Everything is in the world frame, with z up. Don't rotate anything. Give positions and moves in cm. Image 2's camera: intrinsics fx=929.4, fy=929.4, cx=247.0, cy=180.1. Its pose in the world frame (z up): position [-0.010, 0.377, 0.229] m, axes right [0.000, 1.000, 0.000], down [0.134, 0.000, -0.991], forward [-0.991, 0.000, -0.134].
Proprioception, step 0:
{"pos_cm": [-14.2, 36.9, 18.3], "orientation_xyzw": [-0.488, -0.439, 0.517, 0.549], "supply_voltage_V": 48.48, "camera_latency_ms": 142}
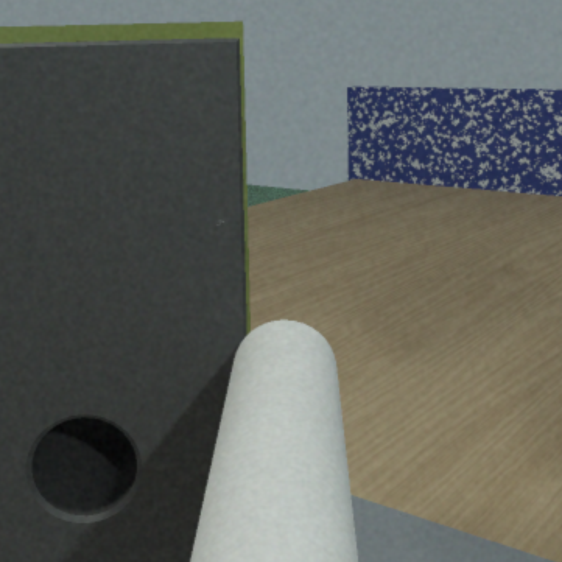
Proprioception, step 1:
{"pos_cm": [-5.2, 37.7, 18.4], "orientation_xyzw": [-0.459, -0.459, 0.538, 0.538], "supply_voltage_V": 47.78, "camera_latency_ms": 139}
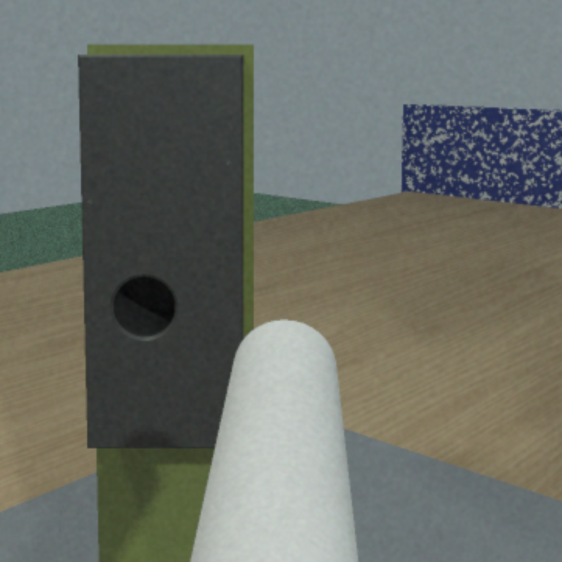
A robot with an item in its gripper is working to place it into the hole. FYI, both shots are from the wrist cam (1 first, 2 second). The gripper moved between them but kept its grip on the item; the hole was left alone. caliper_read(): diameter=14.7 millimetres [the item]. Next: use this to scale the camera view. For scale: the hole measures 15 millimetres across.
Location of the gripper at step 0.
[-14.2, 36.9, 18.3]

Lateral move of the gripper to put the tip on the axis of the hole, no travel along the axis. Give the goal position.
[-5.2, 34.7, 16.8]
